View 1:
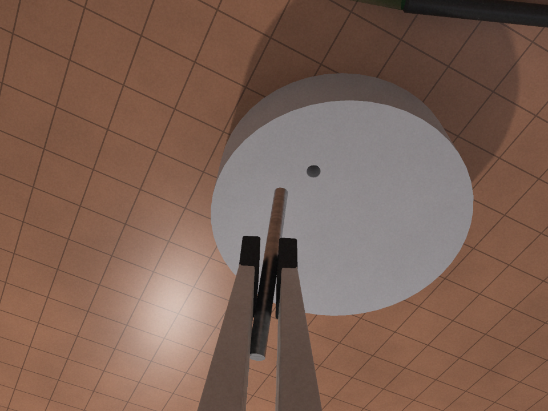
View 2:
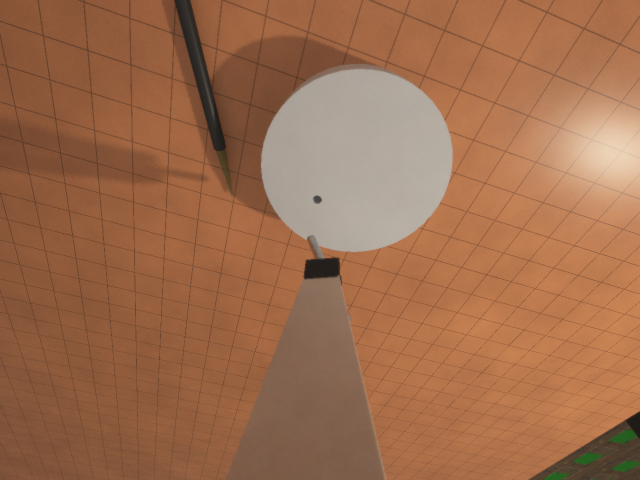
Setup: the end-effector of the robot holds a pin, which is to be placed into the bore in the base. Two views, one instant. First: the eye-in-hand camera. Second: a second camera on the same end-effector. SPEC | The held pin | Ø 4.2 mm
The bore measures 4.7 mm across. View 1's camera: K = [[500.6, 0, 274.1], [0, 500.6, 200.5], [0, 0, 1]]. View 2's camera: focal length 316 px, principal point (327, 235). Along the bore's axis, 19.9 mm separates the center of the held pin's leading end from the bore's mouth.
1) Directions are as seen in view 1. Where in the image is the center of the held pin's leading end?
(281, 192)
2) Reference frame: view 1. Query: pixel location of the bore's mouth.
(313, 171)
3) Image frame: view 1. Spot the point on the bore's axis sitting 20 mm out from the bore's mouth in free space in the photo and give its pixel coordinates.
(316, 203)
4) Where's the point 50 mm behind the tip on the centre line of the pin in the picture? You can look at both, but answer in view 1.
(257, 348)
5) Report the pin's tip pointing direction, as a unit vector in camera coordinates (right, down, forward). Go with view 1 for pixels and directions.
[0.12, -0.76, 0.64]
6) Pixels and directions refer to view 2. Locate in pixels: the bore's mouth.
(317, 199)
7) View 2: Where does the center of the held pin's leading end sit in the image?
(311, 238)
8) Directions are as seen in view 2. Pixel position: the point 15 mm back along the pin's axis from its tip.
(319, 257)
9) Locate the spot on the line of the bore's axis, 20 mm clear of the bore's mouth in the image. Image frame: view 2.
(314, 218)
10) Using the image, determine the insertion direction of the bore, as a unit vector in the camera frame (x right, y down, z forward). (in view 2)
[0.02, -0.54, 0.84]
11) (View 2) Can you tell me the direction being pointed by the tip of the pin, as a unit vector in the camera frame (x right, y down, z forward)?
[-0.28, -0.56, 0.78]
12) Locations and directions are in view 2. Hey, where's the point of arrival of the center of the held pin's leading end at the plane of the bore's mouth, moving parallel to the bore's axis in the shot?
(313, 218)
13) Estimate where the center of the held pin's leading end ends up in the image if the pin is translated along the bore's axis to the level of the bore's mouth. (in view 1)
(282, 160)
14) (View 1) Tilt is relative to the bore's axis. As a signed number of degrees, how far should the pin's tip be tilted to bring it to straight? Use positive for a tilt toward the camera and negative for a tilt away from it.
-16.9°
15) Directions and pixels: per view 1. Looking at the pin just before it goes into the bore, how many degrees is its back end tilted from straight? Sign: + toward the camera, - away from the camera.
-16.9°
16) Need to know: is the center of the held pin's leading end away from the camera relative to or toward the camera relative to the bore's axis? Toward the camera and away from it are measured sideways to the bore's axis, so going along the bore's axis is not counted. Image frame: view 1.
Toward
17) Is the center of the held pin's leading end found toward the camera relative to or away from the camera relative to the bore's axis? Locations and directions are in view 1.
Toward
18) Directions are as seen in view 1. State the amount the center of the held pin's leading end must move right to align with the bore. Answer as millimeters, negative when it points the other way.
10.6
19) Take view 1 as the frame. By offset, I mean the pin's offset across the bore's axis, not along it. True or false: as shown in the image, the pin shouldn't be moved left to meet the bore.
True
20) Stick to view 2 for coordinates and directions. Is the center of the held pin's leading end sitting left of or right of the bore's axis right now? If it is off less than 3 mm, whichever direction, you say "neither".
neither
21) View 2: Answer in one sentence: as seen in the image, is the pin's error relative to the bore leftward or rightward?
Its error is leftward.
